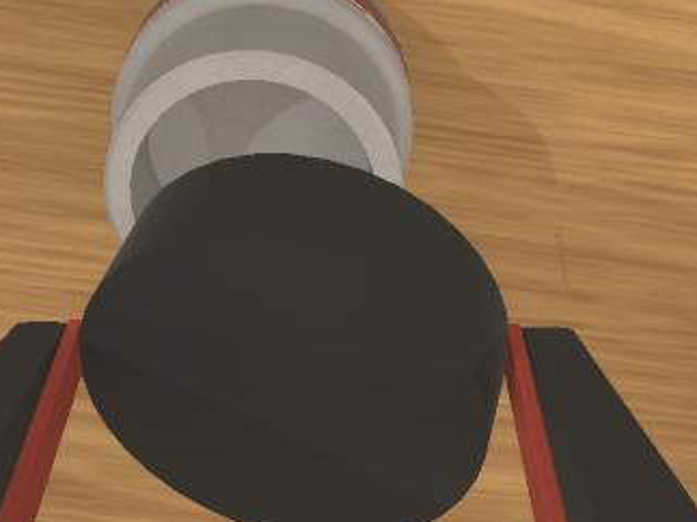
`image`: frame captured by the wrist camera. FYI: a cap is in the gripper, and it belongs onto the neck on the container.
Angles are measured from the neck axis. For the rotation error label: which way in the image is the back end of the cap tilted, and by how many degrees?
Left, 13°

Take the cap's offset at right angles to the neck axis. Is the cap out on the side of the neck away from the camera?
No

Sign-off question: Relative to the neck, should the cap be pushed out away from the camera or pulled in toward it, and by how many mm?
Out away from the camera, 0.9 mm

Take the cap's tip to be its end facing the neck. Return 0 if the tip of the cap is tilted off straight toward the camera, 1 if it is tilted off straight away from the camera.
0

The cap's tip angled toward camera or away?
toward

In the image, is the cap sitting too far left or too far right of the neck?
Right

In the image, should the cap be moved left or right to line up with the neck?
Left
